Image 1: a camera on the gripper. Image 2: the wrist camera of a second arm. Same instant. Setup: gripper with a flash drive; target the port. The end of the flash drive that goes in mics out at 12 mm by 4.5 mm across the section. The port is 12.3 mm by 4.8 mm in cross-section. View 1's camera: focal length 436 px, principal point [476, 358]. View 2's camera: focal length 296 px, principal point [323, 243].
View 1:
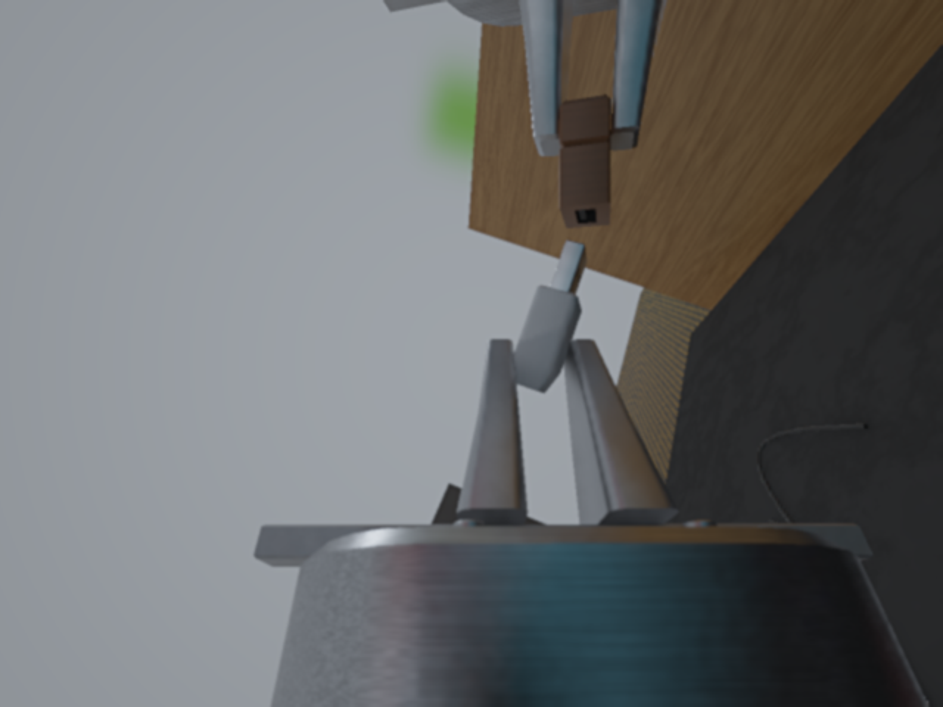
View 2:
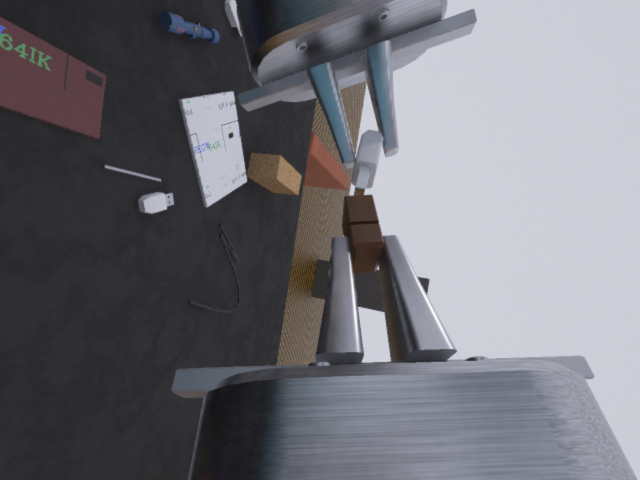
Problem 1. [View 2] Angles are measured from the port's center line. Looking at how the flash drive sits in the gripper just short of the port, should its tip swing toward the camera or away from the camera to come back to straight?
Its tip should swing 3.8° toward the camera.
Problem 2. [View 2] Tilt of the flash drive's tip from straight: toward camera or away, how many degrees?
Away, 3.8°
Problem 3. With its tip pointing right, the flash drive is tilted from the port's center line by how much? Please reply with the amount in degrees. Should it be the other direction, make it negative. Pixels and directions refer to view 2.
-19.3
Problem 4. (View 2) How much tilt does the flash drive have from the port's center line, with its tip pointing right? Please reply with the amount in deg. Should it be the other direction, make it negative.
-19.3
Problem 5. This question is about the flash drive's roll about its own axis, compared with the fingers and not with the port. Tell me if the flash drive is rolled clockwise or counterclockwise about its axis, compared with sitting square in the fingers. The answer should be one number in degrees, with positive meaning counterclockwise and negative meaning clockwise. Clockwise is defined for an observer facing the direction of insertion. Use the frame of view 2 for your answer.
18.5
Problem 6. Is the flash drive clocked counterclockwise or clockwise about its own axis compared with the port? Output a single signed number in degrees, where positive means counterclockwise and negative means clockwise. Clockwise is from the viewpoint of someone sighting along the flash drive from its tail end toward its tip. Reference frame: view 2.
1.9
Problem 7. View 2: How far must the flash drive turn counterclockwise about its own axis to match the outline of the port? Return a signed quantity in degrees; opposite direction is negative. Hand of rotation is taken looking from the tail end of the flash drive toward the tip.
-1.9
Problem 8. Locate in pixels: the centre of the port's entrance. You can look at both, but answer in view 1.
[586, 216]
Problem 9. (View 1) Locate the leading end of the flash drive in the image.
[577, 250]
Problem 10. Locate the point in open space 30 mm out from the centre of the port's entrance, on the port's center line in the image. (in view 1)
[585, 341]
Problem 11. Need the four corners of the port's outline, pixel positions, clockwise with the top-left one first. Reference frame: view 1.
[574, 210], [596, 208], [597, 222], [577, 224]
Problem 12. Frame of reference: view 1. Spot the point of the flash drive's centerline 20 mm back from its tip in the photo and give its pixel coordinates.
[550, 328]
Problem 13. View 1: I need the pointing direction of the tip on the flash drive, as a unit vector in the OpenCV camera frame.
[0.33, -0.94, 0.01]
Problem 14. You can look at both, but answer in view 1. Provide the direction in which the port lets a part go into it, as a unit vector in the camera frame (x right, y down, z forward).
[0.00, -1.00, -0.03]
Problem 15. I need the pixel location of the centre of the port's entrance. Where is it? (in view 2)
[356, 211]
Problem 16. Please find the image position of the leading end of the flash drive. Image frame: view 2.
[358, 197]
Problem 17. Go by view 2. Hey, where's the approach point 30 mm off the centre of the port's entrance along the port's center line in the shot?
[347, 164]
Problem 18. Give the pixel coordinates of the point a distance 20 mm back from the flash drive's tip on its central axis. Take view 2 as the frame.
[366, 162]
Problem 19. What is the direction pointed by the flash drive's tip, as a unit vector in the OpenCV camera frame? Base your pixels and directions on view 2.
[-0.24, 0.85, -0.46]
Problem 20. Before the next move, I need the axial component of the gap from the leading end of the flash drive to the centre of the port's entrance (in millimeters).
8.0
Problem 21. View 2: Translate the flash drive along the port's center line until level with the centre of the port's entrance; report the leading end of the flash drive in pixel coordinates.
[361, 211]
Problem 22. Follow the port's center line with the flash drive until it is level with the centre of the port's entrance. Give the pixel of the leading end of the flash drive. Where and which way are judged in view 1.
[577, 217]
